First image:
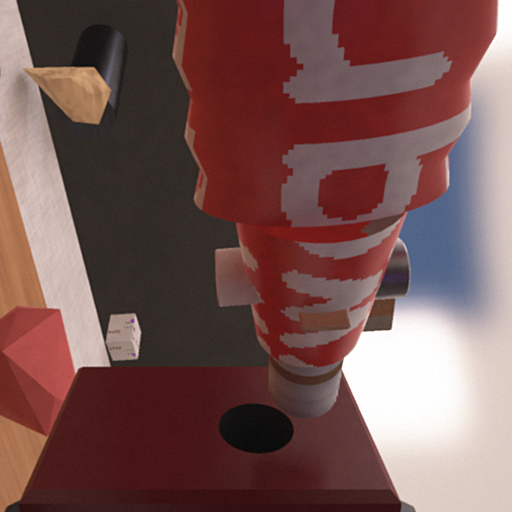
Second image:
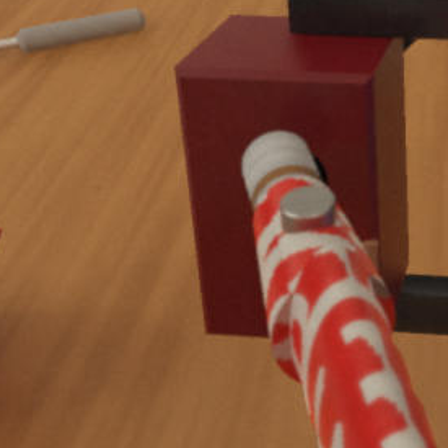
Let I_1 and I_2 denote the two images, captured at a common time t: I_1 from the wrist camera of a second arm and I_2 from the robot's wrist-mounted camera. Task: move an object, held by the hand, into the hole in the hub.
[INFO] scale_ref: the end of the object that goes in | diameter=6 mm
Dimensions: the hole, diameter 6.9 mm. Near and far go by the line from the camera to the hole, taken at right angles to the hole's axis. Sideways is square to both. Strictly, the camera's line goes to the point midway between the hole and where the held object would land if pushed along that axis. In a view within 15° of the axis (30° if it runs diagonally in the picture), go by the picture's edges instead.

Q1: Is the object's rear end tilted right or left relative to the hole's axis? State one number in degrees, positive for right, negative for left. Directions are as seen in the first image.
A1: -1
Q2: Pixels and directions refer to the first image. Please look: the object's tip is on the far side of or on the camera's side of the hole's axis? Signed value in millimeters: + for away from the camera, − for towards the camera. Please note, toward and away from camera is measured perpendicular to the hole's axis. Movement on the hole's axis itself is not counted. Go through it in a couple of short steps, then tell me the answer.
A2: The first image: tip at (302, 387), hole at (255, 426)
The second image: tip at (275, 160), hole at (292, 178)
Let g be the gap along the axis, d the offset away from the first image's camera, and s the offset to the right in the first image
s ≈ 4.0 mm
In the first image it looks 3.5 mm out along the axis: 0.78 g + 0.63 d - 0.03 s = 3.5
In the second image it looks -2.1 mm across the axis (right is positive): -0.93 d - 0.36 s = -2.1
Solving: g = 4.1 mm, d = 0.7 mm
So: 0.7
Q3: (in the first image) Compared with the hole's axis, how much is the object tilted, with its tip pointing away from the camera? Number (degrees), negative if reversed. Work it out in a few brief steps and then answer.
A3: If it were straight, the object would be seen about 56° from end-on
It's seen about 29° from end-on
Its rear end leans 56 - 29 = 27° towards the camera, so its tip points away from the camera
So: 27
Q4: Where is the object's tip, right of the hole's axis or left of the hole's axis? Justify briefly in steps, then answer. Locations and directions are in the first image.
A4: Tip at (302, 387), hole at (255, 426)
Gap along the axis ≈ 4.2 mm
Pushed straight in, it lands at (299, 426)
Its miss has a component of 44.0 px right
Scale that way ≈ 11.1 px/mm
Offset = 44.0 / 11.1 = 4.0 mm
So: Right
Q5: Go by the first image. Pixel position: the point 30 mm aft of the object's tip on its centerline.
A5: (329, 65)
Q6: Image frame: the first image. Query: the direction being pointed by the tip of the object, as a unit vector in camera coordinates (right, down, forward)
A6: [0.09, 0.69, 0.72]
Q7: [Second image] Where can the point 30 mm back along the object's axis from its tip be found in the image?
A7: (361, 407)
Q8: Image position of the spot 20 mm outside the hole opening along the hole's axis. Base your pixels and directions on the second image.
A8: (216, 306)
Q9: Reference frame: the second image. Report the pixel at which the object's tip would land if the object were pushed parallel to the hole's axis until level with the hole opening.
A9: (289, 139)
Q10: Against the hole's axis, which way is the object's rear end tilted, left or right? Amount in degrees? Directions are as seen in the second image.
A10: Right, 25°
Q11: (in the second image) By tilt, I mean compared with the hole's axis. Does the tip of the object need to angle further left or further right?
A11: Further right
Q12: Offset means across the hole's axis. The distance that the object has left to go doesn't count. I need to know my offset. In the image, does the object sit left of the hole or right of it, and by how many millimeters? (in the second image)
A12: Left of it, 2.1 mm
